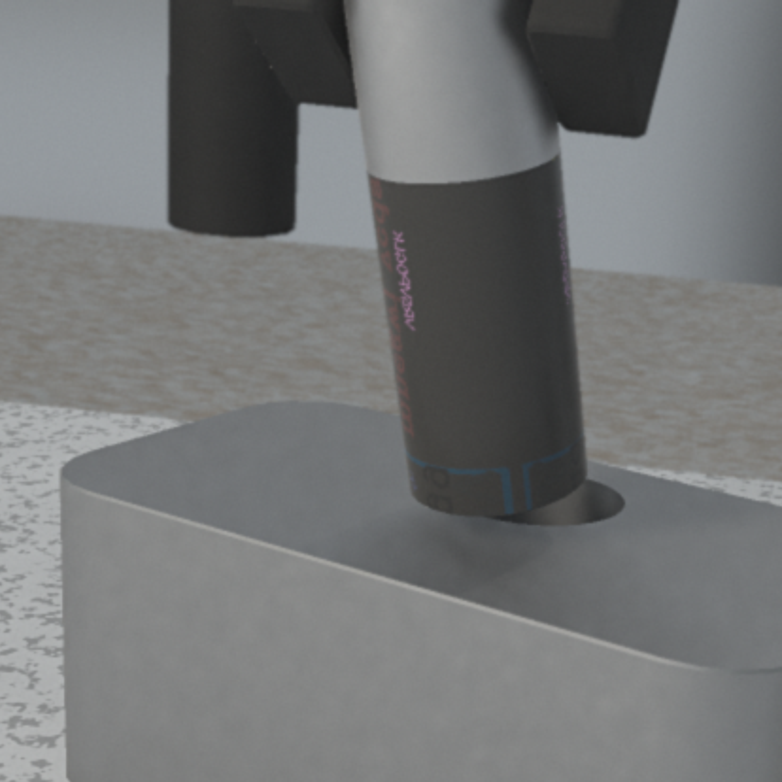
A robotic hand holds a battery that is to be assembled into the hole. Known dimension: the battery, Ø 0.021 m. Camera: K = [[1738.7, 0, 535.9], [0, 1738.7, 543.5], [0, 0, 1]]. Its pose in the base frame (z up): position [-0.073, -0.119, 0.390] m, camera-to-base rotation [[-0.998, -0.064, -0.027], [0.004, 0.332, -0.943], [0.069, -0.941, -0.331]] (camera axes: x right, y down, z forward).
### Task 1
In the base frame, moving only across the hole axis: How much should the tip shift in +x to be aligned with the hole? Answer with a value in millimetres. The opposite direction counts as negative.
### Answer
-4.6
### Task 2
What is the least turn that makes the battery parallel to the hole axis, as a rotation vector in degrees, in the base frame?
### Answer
[7, -9, 0]
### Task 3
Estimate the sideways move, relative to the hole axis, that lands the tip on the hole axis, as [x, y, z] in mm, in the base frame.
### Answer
[-4.6, -9.2, 0.0]
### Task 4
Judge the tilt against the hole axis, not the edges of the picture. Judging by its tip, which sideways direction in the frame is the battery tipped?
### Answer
Right
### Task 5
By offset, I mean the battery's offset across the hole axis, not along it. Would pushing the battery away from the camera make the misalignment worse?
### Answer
No
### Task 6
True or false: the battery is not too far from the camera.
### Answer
True
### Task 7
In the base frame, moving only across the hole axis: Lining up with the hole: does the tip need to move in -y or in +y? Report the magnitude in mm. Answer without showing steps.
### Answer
-y, 9.2 mm
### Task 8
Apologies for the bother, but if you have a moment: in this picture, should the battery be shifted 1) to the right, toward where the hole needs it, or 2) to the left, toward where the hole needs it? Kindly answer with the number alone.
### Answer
1
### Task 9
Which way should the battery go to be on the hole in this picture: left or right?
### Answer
right
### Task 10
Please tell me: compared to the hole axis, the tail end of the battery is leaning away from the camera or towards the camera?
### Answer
Towards
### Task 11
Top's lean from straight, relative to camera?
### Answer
6.8° toward the camera.
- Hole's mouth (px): [535, 496]
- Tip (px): [498, 480]
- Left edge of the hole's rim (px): [445, 490]
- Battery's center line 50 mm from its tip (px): [451, 45]
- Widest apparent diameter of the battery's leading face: 179 px
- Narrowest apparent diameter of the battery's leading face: 72 px
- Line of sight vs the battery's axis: 66.3°
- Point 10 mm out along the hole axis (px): [541, 418]
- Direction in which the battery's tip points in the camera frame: [0.09, 0.89, 0.44]
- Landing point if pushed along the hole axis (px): [496, 517]
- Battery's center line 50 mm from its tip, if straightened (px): [527, 37]
